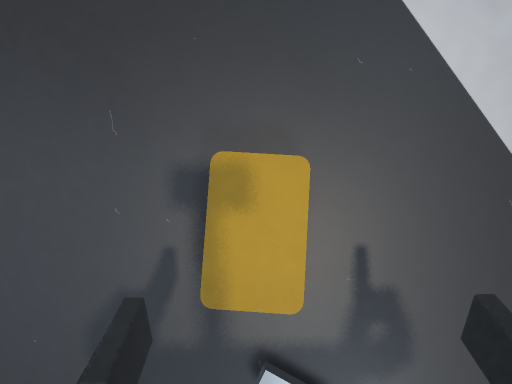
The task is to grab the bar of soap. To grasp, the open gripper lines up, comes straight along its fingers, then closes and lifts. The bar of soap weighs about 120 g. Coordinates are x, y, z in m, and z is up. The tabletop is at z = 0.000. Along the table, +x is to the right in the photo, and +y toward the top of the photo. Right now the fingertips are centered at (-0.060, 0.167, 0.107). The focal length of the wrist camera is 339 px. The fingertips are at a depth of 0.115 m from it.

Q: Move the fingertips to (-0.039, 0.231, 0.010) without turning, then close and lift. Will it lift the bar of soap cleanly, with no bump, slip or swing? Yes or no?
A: No

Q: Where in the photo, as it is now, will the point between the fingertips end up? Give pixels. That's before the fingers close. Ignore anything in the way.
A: (318, 172)

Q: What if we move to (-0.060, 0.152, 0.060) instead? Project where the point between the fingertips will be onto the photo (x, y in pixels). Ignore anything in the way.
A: (293, 323)

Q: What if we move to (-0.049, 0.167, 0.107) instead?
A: (338, 318)
